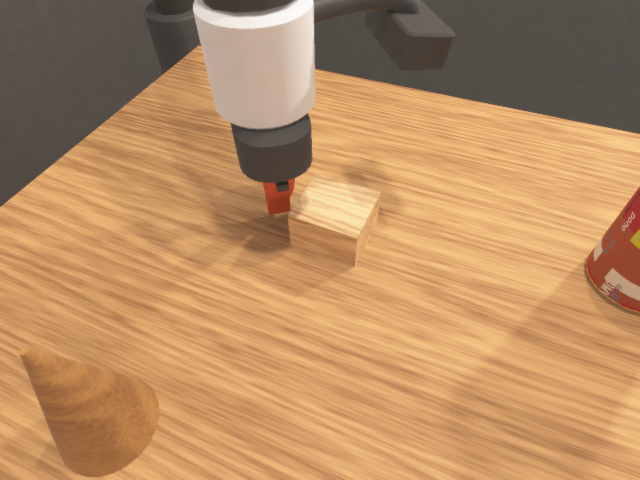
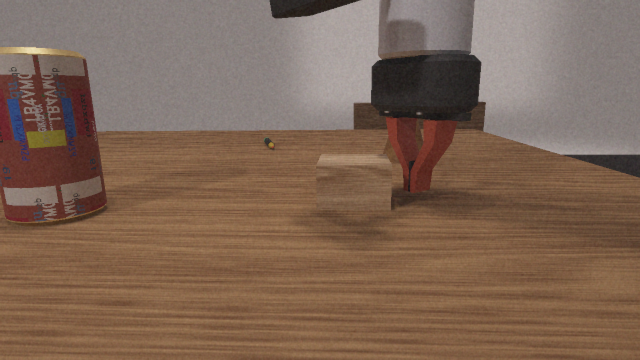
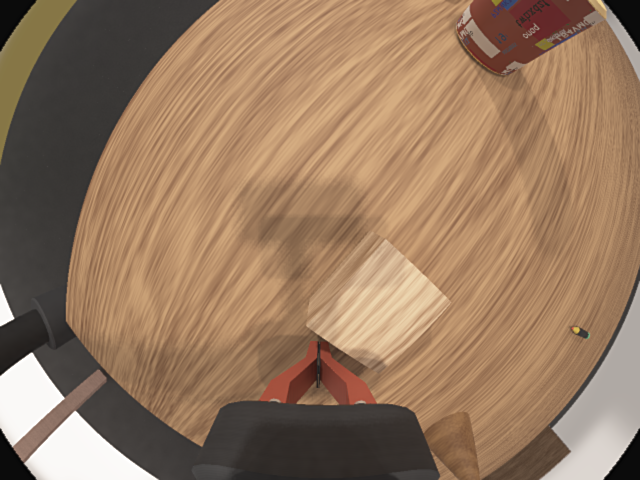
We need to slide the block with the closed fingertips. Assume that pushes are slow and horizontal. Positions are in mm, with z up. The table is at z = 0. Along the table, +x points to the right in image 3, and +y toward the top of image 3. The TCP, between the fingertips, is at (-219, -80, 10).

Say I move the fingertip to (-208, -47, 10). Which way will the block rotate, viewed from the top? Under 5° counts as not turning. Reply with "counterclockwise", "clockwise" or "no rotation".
clockwise

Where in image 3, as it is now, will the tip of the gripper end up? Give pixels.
(335, 309)

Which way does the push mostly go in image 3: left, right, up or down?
up

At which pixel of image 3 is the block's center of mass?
(376, 302)

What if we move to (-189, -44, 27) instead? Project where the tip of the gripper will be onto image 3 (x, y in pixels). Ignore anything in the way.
(372, 318)
